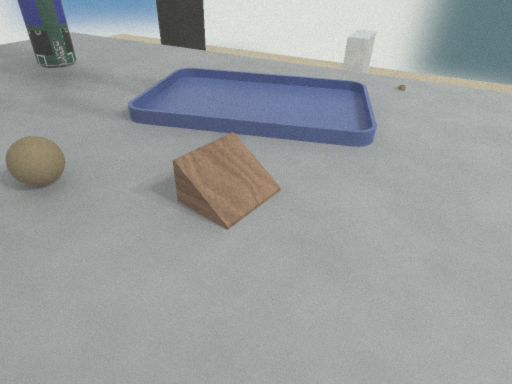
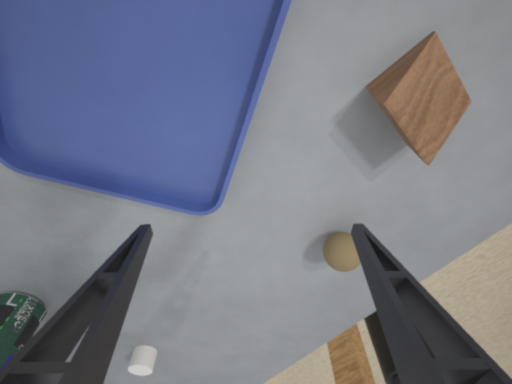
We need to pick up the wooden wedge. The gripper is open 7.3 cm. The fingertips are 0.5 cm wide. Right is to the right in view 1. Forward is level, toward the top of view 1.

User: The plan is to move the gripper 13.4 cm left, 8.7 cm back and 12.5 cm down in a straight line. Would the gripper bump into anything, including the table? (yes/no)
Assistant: yes
